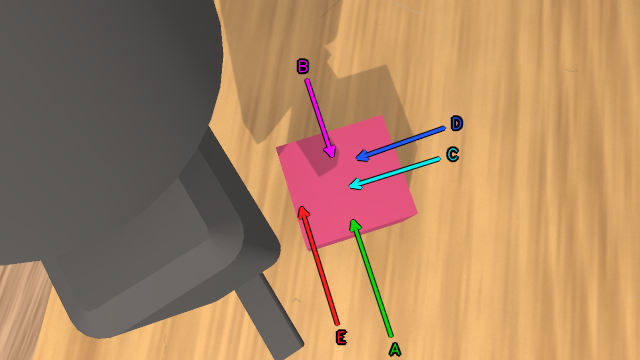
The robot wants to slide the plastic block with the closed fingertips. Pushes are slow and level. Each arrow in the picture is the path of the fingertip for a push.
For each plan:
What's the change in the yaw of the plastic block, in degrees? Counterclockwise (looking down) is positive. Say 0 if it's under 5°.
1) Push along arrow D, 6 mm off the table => 15
